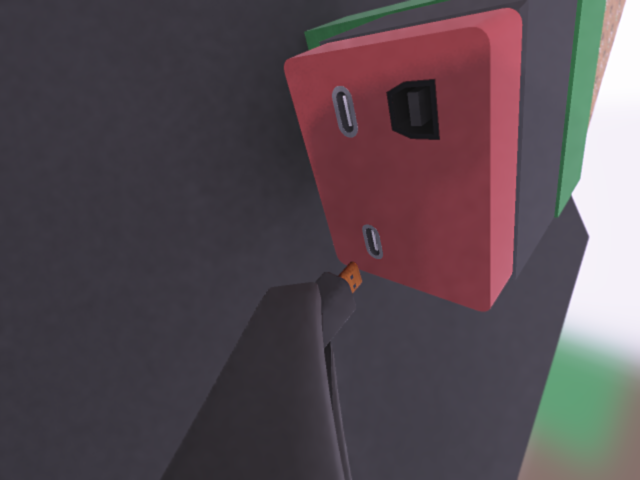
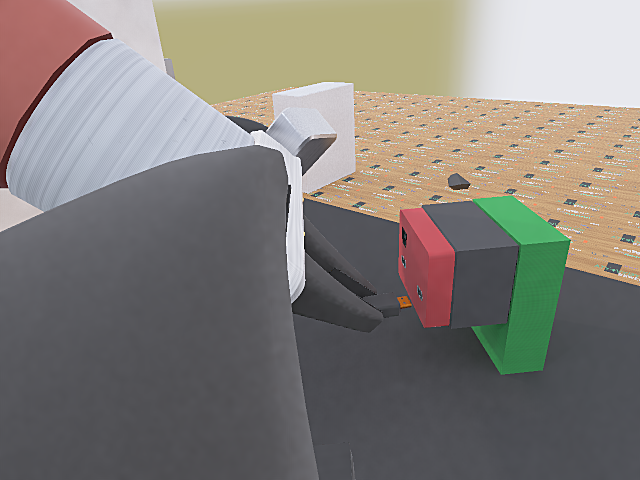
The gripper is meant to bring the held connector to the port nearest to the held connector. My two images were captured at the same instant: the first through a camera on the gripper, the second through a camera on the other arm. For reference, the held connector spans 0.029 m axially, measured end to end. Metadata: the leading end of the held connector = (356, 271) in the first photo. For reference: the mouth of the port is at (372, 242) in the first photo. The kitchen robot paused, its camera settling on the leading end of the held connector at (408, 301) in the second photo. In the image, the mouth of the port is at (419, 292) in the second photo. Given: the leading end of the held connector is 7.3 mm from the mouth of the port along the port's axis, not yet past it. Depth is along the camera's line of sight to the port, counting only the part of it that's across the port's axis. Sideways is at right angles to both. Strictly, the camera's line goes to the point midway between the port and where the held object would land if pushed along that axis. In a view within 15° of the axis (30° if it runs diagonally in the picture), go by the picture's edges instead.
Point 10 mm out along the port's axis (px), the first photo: (350, 263)
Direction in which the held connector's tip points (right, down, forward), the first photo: [0.63, -0.63, 0.46]
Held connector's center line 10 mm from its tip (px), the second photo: (391, 304)
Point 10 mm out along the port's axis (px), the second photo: (401, 294)
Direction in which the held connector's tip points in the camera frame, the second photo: [0.98, -0.14, 0.14]
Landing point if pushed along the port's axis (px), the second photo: (422, 300)
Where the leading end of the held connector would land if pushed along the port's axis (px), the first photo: (372, 256)

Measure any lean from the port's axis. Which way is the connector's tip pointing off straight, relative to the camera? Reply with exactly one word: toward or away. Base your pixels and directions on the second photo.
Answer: away

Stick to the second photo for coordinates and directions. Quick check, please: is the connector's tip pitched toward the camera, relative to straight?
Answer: No

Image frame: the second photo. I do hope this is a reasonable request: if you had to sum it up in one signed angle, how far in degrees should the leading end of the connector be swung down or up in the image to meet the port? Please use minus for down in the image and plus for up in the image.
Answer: -4°

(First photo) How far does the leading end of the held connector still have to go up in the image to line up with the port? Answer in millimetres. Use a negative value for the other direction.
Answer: +2.7

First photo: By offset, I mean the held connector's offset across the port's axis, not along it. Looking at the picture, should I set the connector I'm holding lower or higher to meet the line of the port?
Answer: higher
